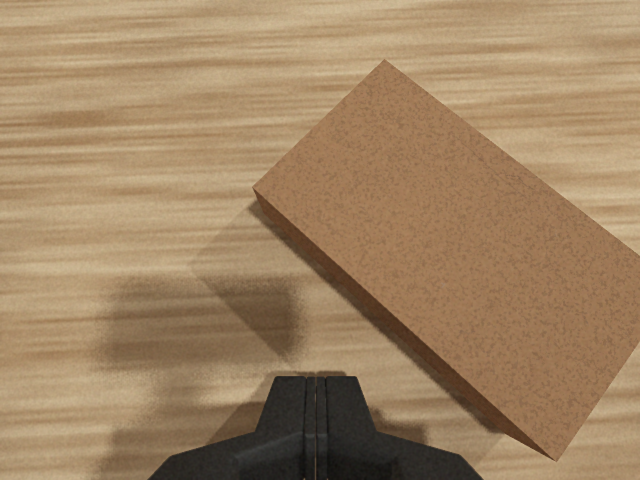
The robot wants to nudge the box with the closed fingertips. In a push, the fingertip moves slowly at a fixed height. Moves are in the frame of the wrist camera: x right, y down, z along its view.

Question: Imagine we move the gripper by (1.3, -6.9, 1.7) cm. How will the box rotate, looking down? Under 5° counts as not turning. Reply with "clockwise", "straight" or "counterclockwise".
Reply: clockwise
